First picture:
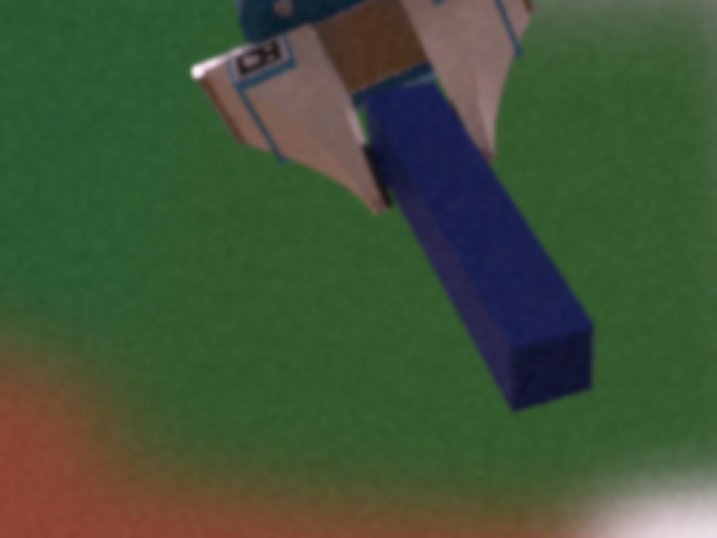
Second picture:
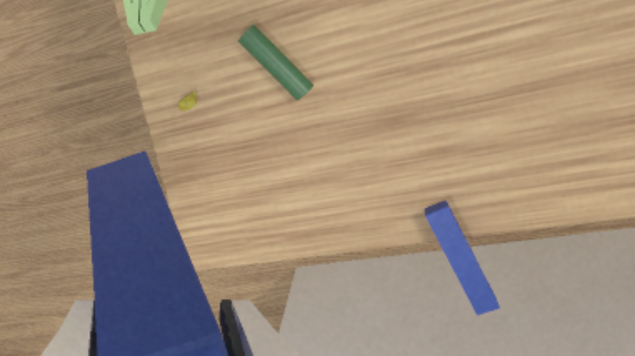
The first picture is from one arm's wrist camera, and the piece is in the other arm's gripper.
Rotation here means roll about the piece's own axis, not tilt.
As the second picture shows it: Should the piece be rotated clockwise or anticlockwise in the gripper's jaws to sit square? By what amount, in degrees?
18 deg clockwise
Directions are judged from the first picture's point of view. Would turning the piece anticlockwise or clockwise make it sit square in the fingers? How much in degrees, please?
18 deg anticlockwise
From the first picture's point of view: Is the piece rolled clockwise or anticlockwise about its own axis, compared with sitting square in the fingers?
Clockwise
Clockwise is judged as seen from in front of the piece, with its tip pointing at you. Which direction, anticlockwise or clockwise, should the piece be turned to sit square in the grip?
Anticlockwise
